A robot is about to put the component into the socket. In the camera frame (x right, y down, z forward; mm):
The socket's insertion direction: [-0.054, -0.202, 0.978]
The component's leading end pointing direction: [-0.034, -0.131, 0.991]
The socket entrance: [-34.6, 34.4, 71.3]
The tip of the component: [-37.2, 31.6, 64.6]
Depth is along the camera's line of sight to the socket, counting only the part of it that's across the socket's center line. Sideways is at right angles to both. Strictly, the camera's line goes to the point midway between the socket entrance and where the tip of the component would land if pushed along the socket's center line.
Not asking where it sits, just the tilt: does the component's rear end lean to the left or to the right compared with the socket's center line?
left
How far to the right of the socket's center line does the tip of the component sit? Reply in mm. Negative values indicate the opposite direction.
-5
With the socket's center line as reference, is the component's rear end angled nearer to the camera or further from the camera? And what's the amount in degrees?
nearer, 2.7 degrees
